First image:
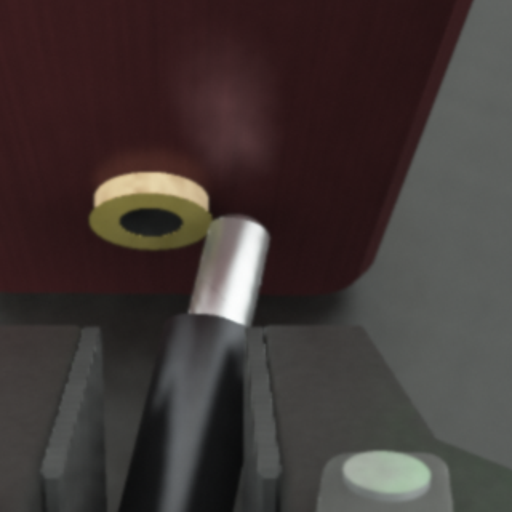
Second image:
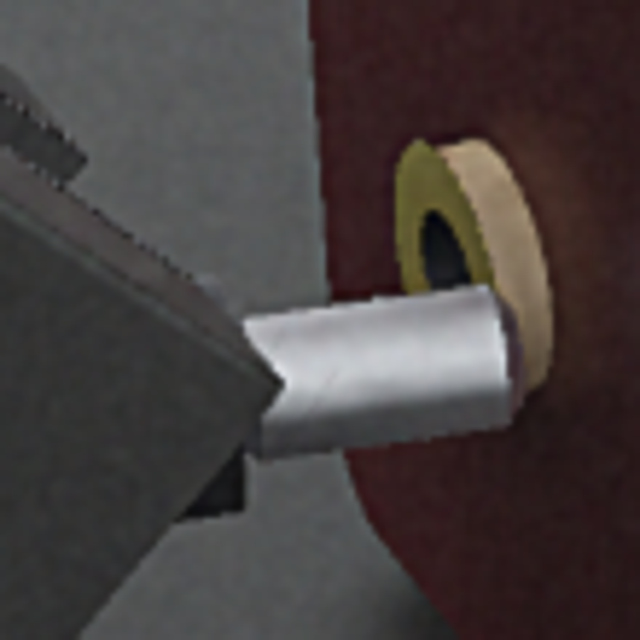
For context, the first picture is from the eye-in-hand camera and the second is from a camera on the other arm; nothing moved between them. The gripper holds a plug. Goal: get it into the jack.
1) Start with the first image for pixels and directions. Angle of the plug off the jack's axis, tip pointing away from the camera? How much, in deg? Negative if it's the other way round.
0.4
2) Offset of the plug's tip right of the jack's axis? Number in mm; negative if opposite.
8.1
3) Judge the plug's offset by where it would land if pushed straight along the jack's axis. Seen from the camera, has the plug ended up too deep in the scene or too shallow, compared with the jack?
Too shallow
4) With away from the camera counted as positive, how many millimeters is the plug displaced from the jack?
-0.6 mm
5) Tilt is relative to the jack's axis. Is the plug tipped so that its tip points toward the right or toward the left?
Its tip points toward the right.
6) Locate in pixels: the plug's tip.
(241, 225)
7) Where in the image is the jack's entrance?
(151, 222)
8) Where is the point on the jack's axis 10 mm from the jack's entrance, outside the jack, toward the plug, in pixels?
(148, 324)
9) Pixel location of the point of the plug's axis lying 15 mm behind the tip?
(205, 379)
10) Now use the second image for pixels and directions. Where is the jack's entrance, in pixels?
(448, 278)
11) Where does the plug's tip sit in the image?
(515, 352)
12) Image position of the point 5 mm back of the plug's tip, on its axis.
(386, 371)
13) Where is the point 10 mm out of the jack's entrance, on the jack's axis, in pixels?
(209, 338)
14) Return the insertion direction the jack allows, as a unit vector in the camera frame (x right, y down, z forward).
[0.85, -0.20, 0.48]
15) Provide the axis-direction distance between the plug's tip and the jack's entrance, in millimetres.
0.6
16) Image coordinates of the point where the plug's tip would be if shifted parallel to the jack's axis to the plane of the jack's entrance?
(529, 349)
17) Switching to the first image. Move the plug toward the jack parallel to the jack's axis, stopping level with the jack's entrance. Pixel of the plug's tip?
(240, 219)
